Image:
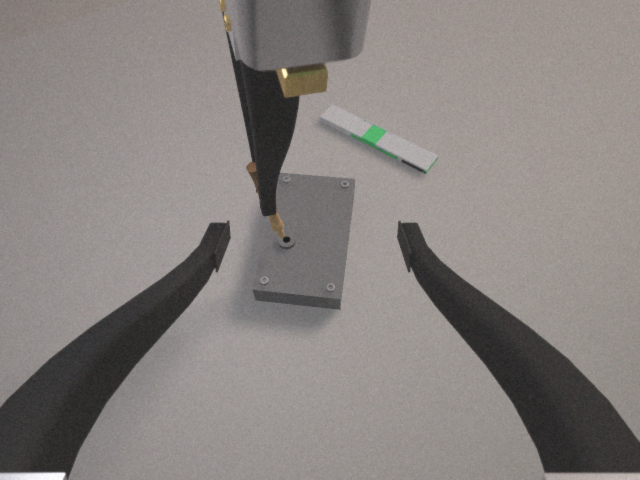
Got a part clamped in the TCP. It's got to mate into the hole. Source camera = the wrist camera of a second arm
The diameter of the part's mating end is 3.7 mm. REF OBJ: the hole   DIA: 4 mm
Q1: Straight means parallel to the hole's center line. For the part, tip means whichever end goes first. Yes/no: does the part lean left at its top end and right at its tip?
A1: yes
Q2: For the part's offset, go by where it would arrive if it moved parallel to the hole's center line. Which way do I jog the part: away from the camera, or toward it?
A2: away
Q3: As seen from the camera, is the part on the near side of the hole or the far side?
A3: near
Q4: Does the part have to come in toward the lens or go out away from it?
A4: out
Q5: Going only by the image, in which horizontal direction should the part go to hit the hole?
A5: Rightward
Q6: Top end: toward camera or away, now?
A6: away
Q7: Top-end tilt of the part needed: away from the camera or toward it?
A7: The top end needs tilting 5° toward the camera.
